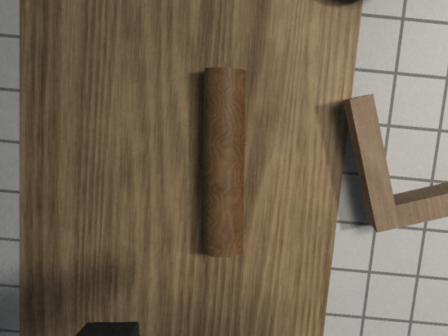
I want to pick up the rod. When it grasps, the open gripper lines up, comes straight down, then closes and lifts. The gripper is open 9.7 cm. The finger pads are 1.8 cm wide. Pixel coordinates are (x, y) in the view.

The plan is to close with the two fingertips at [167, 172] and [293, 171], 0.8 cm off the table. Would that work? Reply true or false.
true
